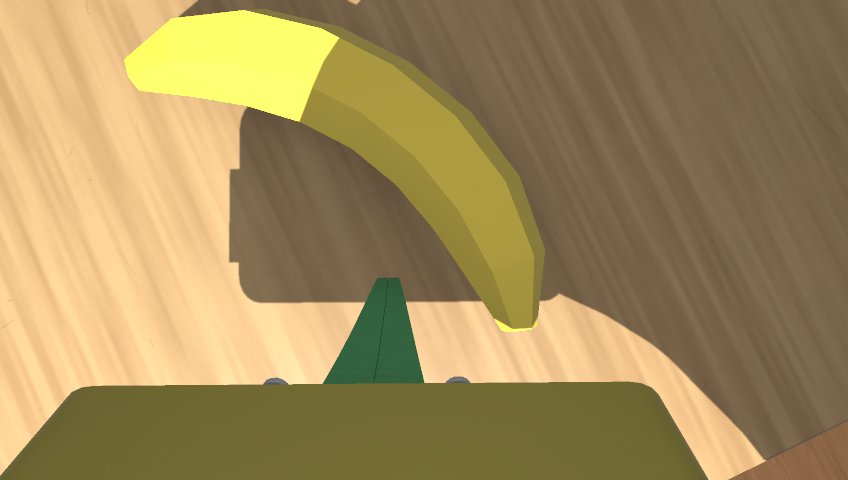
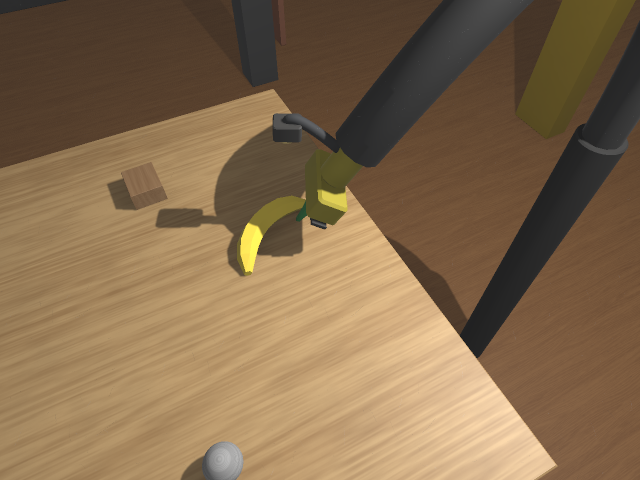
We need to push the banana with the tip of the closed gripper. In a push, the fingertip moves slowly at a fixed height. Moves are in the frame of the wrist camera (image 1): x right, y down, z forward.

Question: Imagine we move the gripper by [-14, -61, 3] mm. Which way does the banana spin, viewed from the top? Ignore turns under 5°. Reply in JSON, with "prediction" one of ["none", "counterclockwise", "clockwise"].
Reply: {"prediction": "none"}
